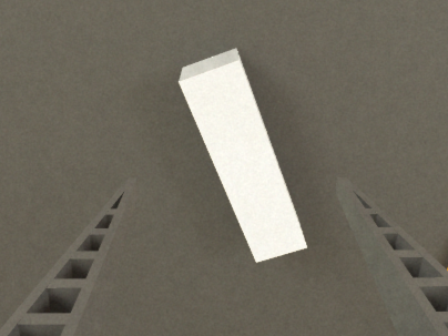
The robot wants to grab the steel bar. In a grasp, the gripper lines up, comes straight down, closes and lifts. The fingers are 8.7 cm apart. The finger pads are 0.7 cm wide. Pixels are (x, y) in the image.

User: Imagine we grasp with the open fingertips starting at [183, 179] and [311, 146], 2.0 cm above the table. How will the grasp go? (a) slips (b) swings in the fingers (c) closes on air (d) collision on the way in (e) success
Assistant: e
